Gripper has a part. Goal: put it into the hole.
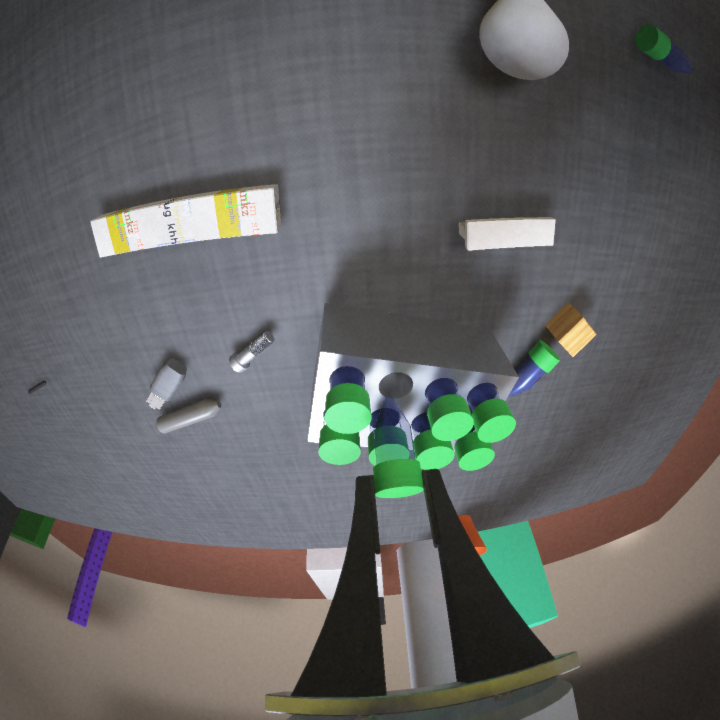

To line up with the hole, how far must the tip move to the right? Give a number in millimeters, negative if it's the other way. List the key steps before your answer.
Tip at [388, 398], hole at [395, 385]
Gap along the axis ≈ 10.2 mm
Pushed straight in, it lands at [386, 383]
Its miss has a component of 9.2 px to the left
Scale that way ≈ 2.12 px/mm
Offset = 9.2 / 2.12 = 4.3 mm
Final answer: +4.3
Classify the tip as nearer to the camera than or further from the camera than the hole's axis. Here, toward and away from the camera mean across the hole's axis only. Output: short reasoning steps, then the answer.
Tip at [388, 398], hole at [395, 385]
Gap along the axis ≈ 10.2 mm
Pushed straight in, it lands at [386, 383]
Its miss has a component of 3.7 px nearer to the camera
Scale that way ≈ 1.57 px/mm
Offset = 3.7 / 1.57 = 2.4 mm
Final answer: nearer
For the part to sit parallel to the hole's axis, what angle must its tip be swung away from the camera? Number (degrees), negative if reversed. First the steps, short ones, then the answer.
If it were straight, the part would be seen about 44° from end-on
It's seen about 62° from end-on
Its tail end leans 62 - 44 = 18° further from the camera, so its tip points nearer to the camera
Final answer: +18
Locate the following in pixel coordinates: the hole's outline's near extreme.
[393, 372]
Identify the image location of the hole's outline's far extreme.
[397, 398]
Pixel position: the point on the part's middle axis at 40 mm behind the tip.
[398, 485]
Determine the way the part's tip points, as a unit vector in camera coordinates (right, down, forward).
[-0.07, -0.81, 0.58]
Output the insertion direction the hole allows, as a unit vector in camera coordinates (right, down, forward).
[-0.05, -0.60, 0.80]
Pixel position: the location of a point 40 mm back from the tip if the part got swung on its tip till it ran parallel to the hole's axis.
[400, 473]
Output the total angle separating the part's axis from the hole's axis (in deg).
17°
